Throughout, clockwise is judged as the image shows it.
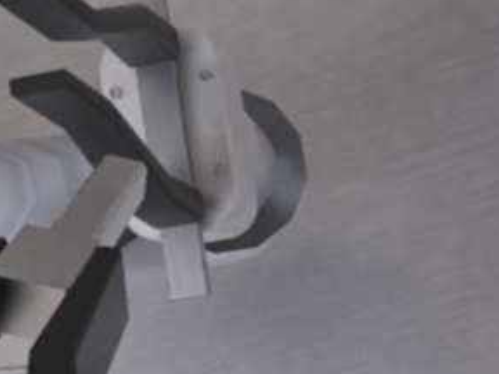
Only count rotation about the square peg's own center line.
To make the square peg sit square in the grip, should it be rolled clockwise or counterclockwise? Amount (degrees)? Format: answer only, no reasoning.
Counterclockwise, 9 degrees
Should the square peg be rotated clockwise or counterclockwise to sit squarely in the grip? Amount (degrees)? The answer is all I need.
Counterclockwise, 9 degrees
